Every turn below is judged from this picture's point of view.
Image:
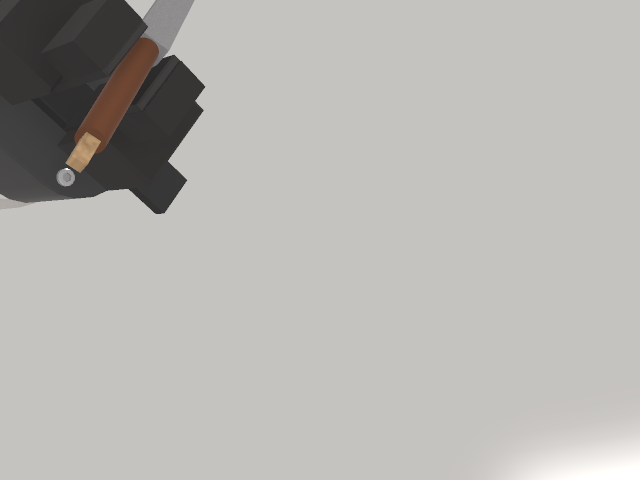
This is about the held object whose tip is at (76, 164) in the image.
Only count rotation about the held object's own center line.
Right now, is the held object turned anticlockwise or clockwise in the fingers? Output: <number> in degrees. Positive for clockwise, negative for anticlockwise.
-14.9
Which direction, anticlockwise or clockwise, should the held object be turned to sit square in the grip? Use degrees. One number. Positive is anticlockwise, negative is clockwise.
-14.9
